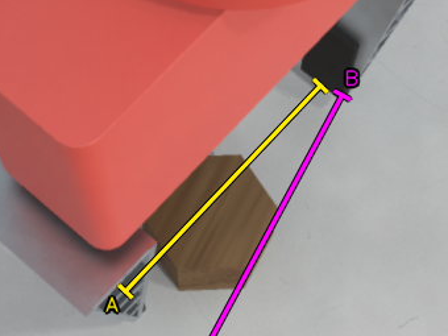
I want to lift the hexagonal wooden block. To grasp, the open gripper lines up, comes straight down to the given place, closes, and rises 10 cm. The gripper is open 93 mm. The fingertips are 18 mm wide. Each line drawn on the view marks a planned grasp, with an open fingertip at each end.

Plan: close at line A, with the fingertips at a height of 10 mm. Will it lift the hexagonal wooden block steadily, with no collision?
Yes
